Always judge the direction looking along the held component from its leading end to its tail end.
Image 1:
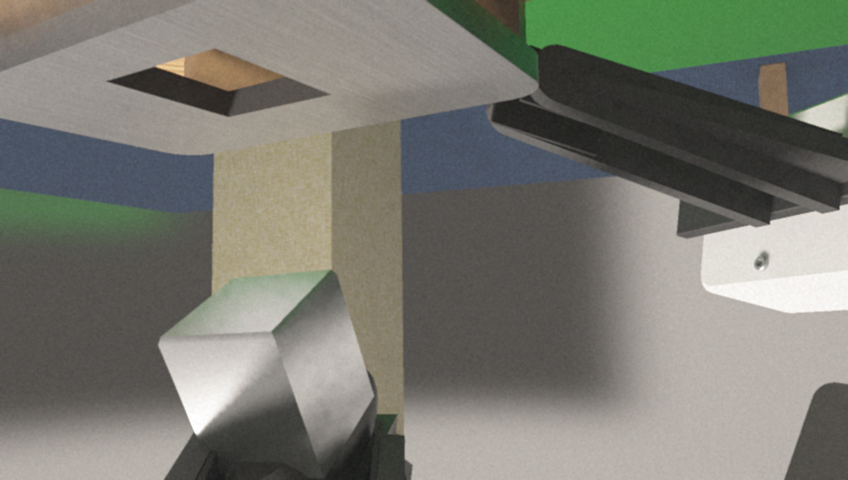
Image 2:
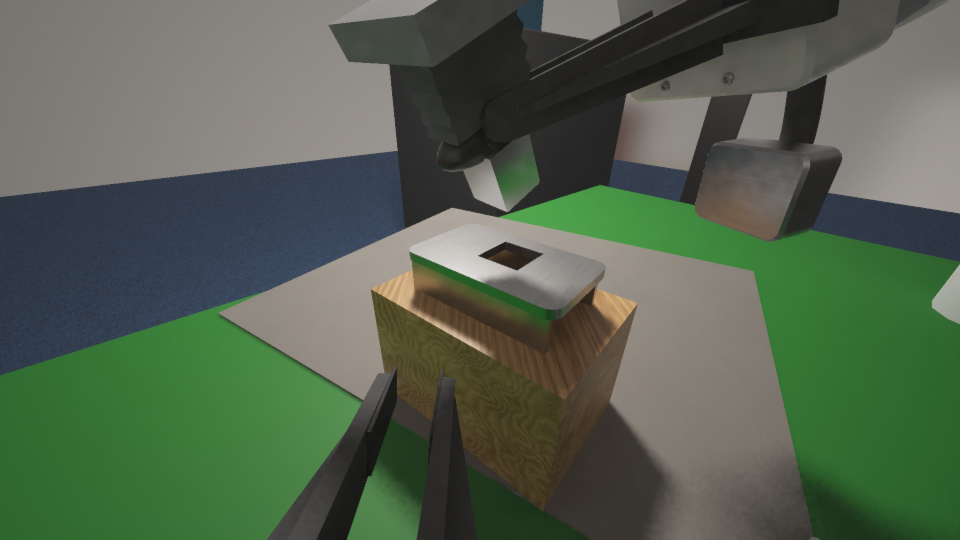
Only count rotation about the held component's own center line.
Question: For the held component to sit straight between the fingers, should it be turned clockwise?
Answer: No
